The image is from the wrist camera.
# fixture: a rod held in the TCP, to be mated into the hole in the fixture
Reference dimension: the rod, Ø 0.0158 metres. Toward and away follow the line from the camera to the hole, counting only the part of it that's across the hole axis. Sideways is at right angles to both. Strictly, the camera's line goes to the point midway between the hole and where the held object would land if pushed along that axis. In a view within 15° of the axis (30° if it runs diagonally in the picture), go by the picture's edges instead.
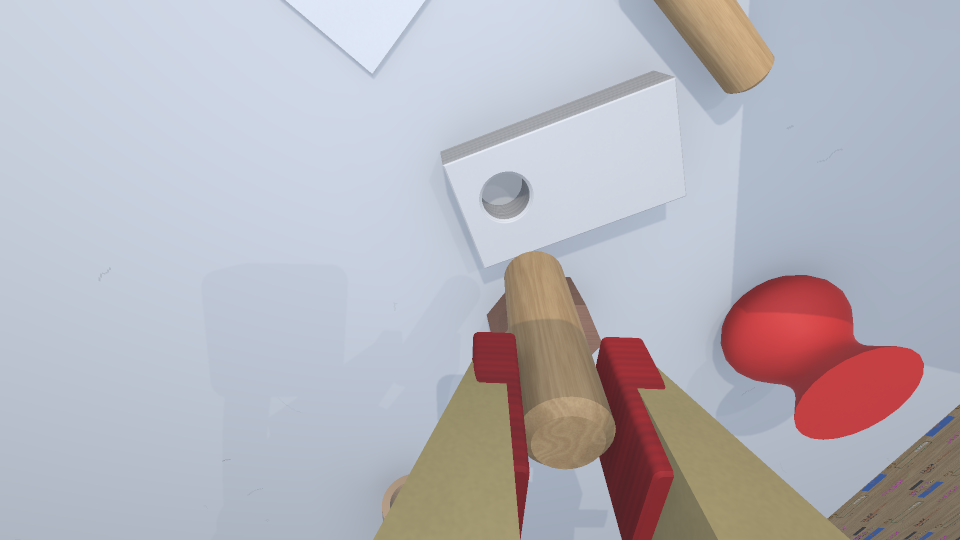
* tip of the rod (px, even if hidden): (533, 274)
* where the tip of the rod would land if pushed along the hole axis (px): (508, 218)
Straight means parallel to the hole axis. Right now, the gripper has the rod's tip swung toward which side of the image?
Right
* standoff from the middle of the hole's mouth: 3.63 cm
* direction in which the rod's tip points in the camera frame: [0.01, -0.46, 0.89]
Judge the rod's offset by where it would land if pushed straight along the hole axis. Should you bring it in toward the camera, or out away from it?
In toward the camera
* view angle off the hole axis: 24 degrees
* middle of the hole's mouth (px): (506, 198)
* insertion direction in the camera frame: [-0.13, -0.51, 0.85]
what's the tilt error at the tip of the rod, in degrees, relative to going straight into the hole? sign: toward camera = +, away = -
-7°
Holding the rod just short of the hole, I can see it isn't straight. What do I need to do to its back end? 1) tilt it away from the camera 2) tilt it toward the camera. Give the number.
1
